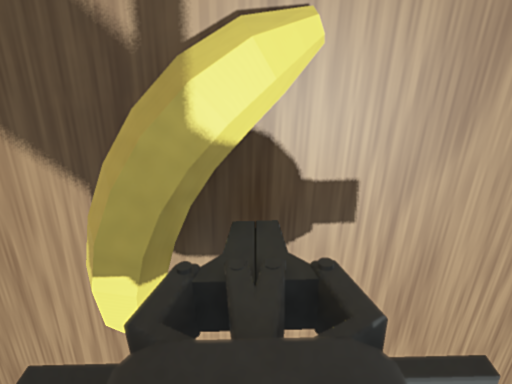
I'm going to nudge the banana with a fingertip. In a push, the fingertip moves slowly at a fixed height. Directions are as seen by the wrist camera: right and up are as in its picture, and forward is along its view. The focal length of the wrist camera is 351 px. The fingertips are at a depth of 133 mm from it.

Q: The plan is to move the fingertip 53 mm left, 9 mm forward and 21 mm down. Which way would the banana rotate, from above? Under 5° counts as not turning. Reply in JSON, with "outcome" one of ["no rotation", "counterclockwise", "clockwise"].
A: {"outcome": "clockwise"}
